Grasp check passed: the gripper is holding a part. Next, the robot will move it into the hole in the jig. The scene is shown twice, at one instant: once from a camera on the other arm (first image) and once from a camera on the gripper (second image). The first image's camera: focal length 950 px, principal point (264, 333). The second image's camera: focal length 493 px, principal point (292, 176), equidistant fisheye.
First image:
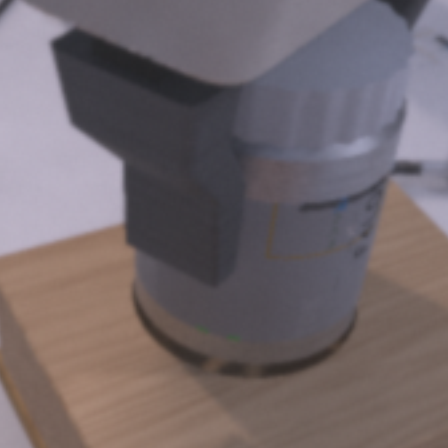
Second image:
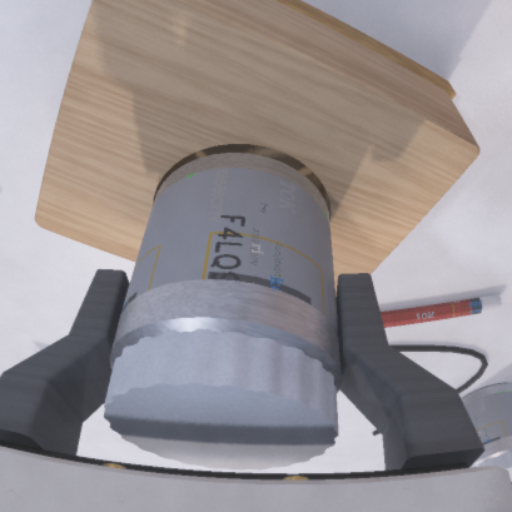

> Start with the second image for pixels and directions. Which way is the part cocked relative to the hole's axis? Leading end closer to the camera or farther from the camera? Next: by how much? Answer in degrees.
0 degrees
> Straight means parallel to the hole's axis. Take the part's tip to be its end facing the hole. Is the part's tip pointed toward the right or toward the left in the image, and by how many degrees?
Toward the right, 2°
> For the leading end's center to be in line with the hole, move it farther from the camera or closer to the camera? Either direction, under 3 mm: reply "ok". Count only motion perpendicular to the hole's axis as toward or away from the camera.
ok
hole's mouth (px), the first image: (246, 293)
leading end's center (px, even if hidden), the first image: (246, 289)
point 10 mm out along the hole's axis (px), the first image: (249, 263)
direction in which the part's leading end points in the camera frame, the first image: [-0.12, 0.72, 0.68]
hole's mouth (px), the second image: (241, 217)
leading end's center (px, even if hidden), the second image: (241, 220)
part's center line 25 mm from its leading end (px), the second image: (234, 281)
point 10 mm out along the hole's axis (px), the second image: (240, 240)
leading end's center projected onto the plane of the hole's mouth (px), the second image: (241, 218)
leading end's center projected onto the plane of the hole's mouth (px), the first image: (245, 292)
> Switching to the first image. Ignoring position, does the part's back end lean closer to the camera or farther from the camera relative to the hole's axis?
farther
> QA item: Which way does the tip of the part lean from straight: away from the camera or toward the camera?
The tip leans 2° toward the camera.
